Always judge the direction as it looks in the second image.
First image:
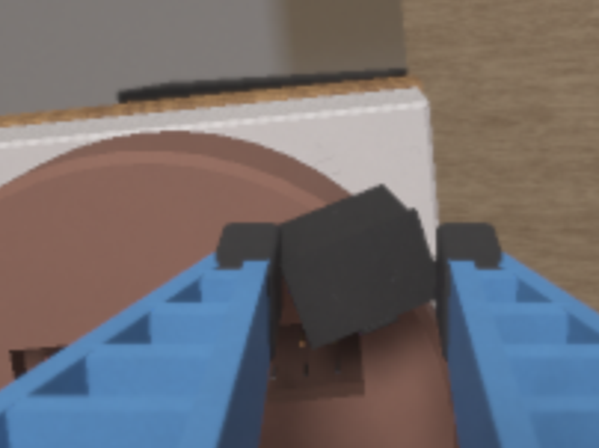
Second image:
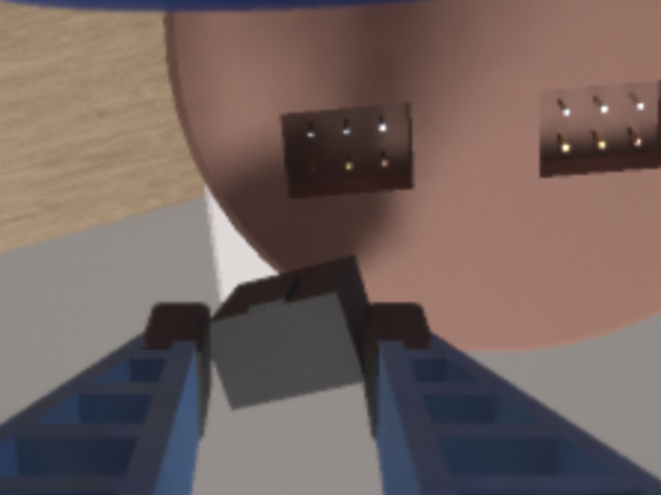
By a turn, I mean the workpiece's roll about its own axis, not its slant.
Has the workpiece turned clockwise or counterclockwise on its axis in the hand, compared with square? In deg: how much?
counterclockwise, 18.5°
